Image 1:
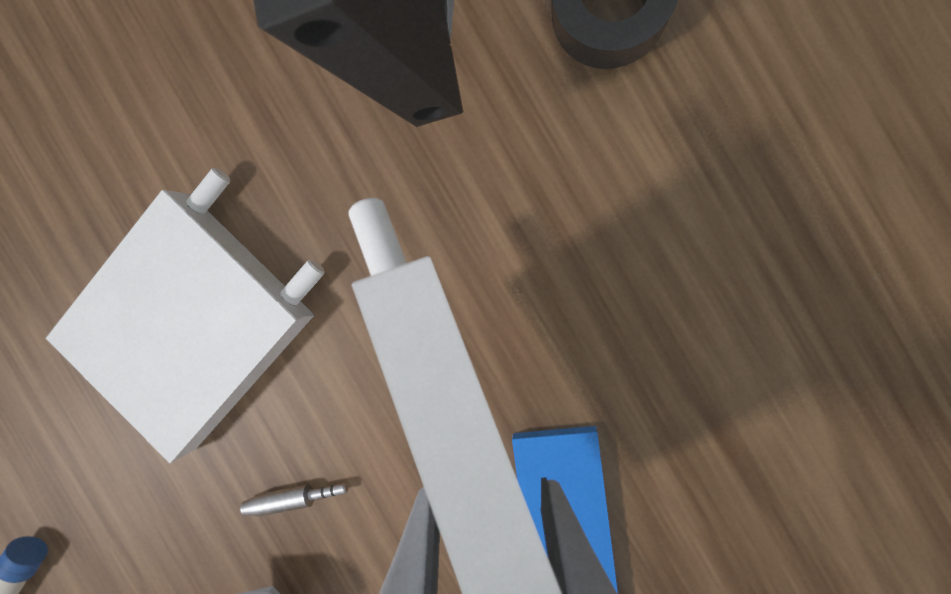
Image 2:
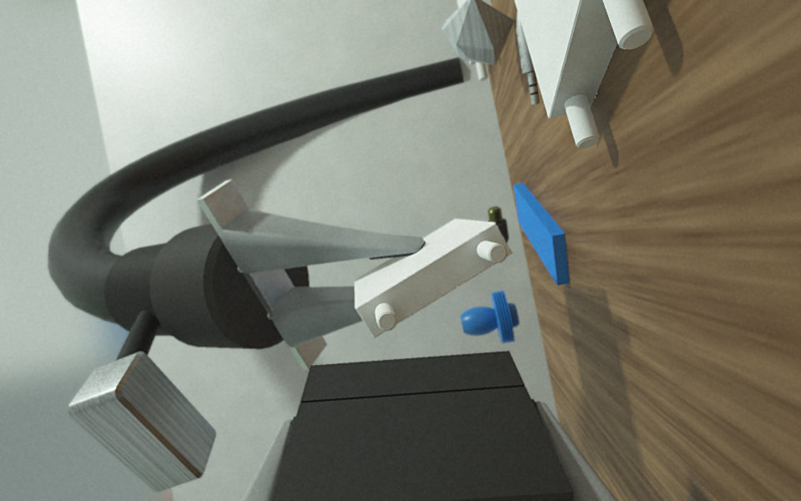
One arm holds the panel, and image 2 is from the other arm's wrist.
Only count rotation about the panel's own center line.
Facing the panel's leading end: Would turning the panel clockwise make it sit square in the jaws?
yes
